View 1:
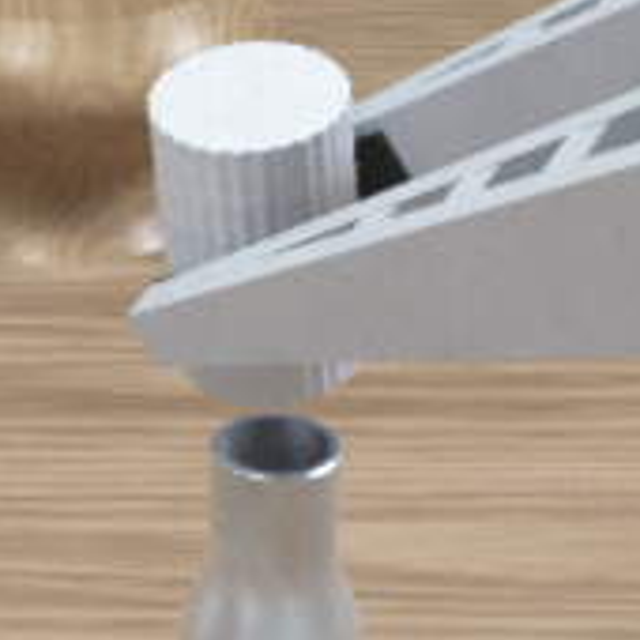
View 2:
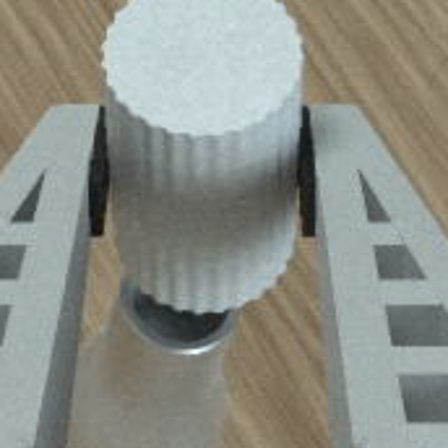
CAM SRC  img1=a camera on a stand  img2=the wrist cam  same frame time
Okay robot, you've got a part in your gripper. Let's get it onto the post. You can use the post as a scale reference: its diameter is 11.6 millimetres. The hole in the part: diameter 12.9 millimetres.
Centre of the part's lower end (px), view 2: (204,231)
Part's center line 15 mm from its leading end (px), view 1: (258,206)
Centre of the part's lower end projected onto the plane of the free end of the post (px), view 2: (186,284)
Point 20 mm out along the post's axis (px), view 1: (284,241)

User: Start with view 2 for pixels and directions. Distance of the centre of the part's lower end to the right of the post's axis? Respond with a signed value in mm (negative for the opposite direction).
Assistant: 0
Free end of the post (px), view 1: (276,444)

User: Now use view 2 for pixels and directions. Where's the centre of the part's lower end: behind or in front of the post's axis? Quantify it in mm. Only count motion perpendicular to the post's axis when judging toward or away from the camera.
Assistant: 1 mm behind

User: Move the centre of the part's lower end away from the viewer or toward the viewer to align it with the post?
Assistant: Toward
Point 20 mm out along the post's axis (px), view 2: (222,174)
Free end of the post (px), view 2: (180,295)
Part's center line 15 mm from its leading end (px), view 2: (203,132)
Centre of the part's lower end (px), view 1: (270,347)
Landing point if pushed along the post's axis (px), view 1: (267,438)
